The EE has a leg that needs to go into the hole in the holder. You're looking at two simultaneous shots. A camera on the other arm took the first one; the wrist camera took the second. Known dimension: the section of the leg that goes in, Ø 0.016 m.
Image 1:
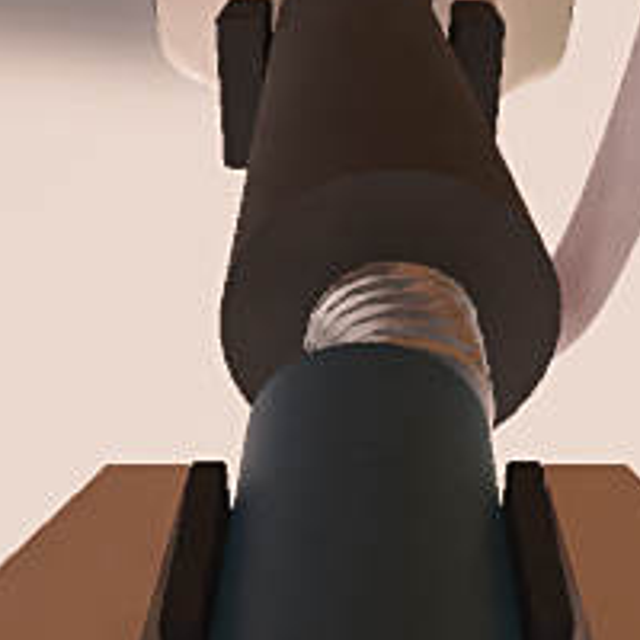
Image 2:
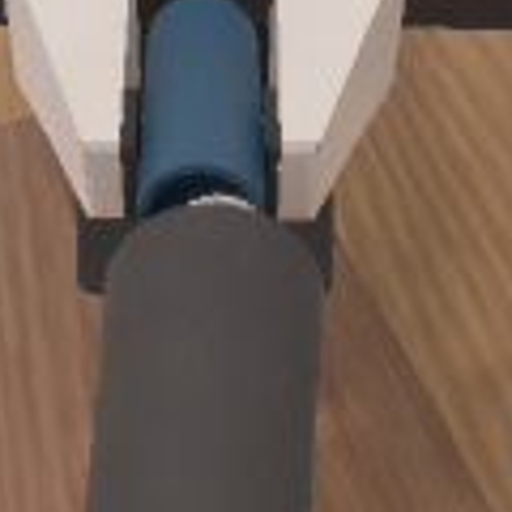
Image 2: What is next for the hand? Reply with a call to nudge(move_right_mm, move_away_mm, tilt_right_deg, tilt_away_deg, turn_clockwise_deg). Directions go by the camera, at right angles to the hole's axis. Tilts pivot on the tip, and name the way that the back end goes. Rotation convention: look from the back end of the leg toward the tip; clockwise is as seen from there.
nudge(-2.8, -0.3, 3, -2, 0)

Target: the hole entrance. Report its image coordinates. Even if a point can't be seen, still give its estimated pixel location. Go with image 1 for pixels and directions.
(367, 446)

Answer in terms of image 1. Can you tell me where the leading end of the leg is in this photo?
(402, 421)

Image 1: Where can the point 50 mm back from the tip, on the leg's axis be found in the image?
(371, 166)

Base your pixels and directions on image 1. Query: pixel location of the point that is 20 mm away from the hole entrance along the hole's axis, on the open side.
(369, 320)

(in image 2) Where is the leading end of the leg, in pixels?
(219, 238)

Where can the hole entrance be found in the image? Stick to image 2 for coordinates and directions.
(200, 223)

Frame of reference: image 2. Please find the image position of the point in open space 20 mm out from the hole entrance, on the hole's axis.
(200, 309)

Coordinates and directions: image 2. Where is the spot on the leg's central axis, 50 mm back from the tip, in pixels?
(199, 490)

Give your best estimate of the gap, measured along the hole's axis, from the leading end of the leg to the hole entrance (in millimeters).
3.2 mm

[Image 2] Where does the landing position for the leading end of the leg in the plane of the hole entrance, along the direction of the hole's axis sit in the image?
(219, 225)

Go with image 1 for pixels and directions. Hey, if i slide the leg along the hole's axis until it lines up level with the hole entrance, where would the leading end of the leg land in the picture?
(402, 444)
